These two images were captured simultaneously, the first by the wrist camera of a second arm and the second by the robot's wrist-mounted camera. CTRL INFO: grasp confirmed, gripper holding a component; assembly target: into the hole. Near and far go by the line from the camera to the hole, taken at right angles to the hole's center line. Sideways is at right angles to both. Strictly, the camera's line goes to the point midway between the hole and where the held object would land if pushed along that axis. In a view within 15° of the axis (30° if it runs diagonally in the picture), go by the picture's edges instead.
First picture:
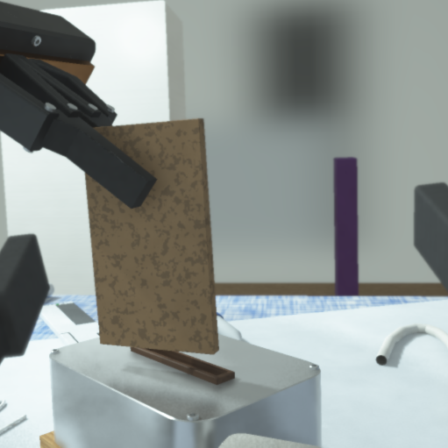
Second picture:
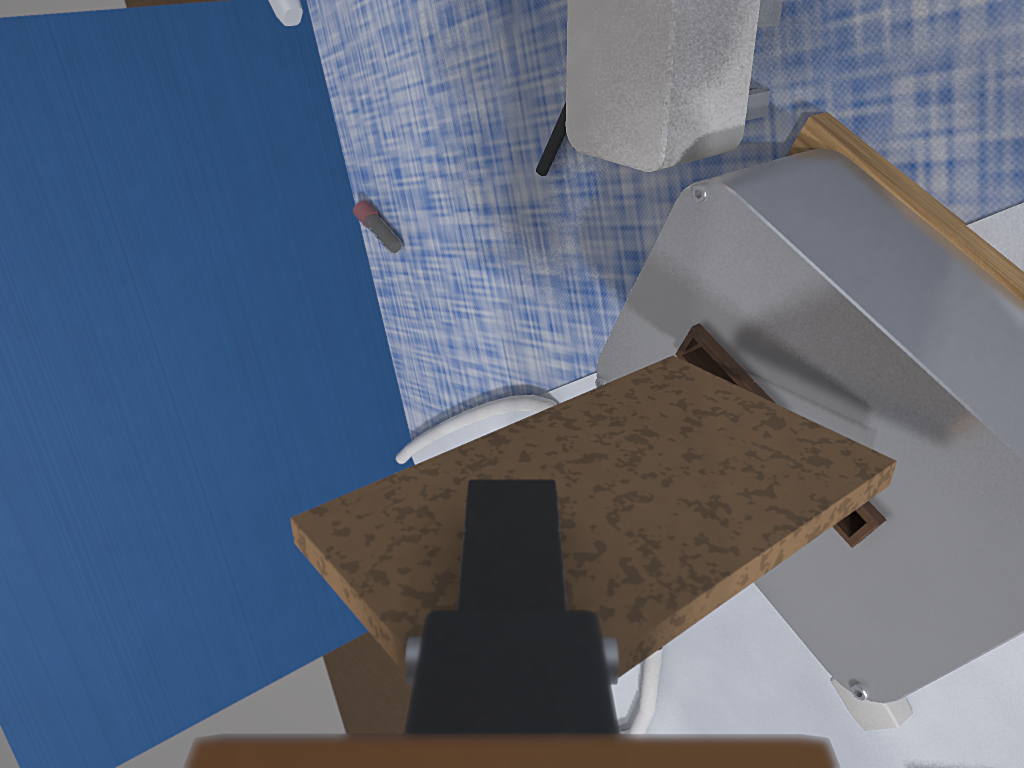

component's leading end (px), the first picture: [157, 347]
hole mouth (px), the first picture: [178, 357]
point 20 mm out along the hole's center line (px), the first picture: [177, 312]
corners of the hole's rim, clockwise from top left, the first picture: [135, 345], [146, 341], [228, 371], [216, 375]
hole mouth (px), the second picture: [767, 432]
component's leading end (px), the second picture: [770, 413]
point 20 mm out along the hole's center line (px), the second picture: [707, 465]
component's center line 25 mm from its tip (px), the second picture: [691, 455]
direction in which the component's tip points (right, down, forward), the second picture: [0.78, -0.30, 0.54]
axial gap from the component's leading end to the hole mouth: 7 mm
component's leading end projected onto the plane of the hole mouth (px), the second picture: [792, 401]
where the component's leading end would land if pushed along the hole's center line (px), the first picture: [158, 363]
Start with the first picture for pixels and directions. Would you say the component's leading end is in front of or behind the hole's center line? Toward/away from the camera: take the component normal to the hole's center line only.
in front
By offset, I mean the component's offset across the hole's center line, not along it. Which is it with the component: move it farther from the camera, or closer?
Move it farther from the camera, 7 mm.
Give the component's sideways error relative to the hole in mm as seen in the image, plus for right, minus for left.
-9 mm
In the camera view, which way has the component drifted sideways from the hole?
To the left
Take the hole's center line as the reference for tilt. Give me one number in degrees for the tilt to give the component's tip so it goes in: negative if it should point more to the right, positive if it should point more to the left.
+2°
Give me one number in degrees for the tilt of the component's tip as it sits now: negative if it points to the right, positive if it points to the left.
-2°
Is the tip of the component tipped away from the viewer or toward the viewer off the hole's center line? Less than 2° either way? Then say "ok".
ok
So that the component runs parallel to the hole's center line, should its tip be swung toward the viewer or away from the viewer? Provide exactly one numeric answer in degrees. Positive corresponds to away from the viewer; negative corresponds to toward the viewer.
-1
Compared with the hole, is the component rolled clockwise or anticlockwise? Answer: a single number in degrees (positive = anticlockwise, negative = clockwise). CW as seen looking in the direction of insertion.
25
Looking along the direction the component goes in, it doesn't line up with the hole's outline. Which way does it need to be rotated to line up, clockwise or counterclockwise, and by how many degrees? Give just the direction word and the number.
clockwise 25
